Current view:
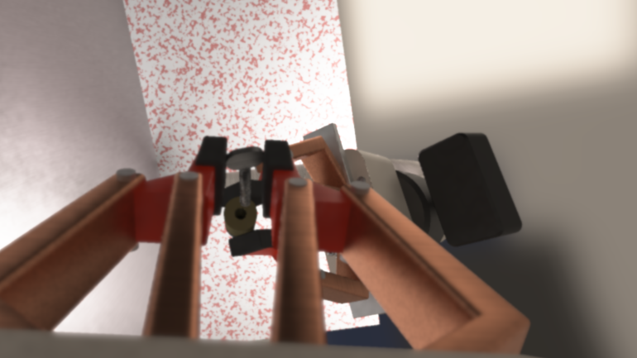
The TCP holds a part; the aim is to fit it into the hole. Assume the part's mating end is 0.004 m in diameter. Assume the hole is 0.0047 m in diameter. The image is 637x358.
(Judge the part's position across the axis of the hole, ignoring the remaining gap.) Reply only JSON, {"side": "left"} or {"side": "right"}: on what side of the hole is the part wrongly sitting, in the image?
{"side": "right"}
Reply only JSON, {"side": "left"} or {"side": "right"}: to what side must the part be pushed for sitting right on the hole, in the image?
{"side": "left"}
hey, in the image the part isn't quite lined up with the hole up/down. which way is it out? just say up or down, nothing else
up
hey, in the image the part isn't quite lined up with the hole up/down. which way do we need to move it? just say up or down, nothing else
down
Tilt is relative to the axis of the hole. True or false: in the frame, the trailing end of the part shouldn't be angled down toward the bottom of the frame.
False
